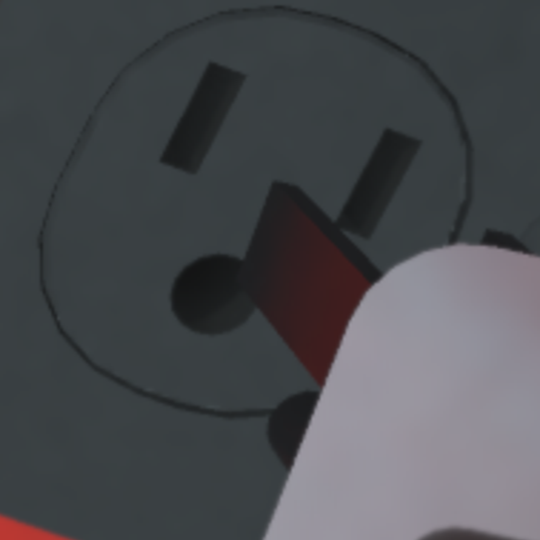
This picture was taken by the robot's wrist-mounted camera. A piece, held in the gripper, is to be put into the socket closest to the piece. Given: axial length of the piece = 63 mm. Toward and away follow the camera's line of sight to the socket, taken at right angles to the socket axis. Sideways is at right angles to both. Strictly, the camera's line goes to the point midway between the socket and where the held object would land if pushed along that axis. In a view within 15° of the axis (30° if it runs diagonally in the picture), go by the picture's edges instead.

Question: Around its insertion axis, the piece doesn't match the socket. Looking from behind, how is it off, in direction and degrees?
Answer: Counter-clockwise by 7.4°
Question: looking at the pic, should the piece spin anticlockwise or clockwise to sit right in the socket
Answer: clockwise
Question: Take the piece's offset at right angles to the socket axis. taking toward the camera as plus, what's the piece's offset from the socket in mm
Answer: +1.1 mm
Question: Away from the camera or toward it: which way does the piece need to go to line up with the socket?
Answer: away
